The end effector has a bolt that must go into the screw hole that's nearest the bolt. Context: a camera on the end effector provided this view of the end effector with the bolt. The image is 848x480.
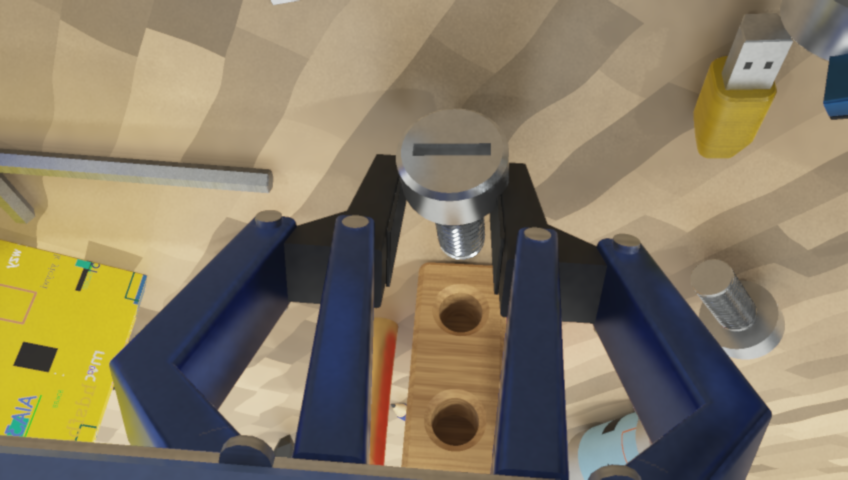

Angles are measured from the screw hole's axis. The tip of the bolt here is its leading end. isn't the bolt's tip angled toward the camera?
no

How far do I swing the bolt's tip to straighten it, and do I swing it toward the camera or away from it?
3°, toward the camera

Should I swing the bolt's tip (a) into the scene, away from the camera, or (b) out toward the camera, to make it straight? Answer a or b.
b

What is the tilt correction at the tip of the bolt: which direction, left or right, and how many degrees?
Left, 4°

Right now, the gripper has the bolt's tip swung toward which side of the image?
Right

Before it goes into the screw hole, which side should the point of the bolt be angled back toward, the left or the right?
It should be angled back toward the left.
